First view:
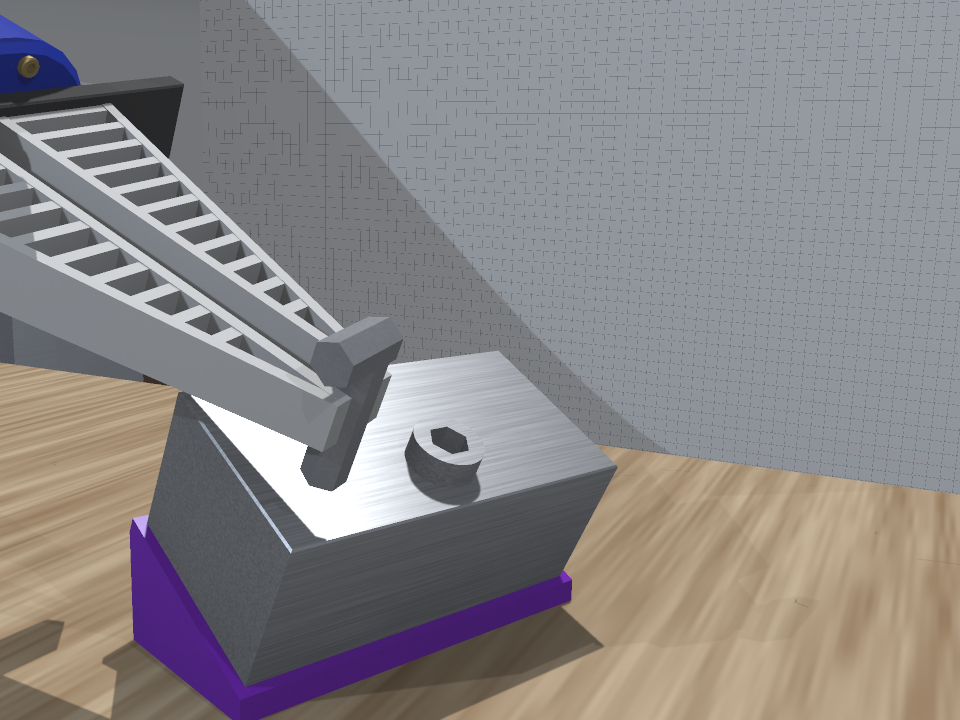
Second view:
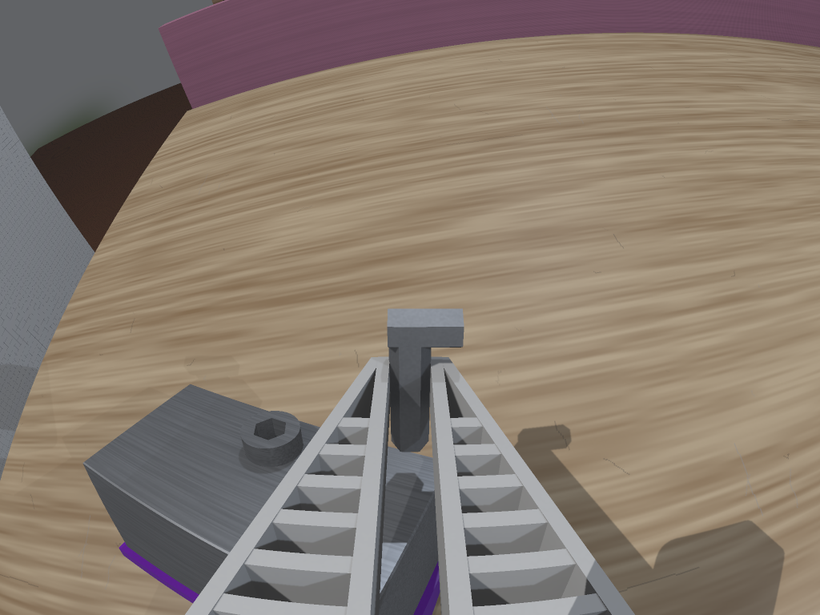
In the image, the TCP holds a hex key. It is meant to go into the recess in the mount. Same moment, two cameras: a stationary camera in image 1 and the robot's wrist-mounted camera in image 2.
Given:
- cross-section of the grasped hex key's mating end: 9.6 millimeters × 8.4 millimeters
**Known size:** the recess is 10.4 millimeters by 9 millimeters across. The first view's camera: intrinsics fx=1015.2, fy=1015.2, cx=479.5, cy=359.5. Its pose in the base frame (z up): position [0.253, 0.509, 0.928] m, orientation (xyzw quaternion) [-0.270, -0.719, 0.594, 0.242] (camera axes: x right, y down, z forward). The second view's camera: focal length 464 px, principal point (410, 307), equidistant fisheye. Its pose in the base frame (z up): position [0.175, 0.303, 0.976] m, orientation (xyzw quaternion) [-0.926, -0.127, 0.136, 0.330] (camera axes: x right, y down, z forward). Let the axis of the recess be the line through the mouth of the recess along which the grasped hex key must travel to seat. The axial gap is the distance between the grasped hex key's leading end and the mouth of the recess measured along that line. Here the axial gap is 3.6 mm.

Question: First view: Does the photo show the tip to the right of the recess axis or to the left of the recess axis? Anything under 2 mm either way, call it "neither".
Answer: left

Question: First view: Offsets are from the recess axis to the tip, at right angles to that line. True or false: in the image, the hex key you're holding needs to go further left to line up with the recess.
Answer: False

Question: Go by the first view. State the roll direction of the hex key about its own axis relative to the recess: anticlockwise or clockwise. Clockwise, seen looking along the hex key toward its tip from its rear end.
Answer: anticlockwise

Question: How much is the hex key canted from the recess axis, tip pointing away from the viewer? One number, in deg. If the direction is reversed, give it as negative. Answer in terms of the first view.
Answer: 0

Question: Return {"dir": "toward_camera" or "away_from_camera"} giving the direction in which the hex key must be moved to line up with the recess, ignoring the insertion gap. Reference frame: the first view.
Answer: {"dir": "away_from_camera"}

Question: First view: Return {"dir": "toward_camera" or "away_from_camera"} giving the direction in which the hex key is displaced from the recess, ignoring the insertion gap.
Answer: {"dir": "toward_camera"}
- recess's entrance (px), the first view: (449, 440)
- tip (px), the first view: (322, 477)
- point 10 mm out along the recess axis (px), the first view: (463, 406)
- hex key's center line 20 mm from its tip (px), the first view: (349, 399)
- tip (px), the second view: (410, 442)
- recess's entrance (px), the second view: (270, 428)
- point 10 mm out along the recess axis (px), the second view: (264, 400)
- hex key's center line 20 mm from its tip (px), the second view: (410, 377)
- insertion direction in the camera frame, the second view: [0.00, 0.92, 0.40]
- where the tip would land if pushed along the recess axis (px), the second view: (410, 453)
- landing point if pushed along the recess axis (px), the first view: (317, 490)

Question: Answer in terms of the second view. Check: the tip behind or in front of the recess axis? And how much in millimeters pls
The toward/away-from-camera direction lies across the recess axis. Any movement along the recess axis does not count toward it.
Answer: in front, 16.6 mm

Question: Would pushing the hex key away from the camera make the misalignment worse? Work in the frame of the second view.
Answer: No
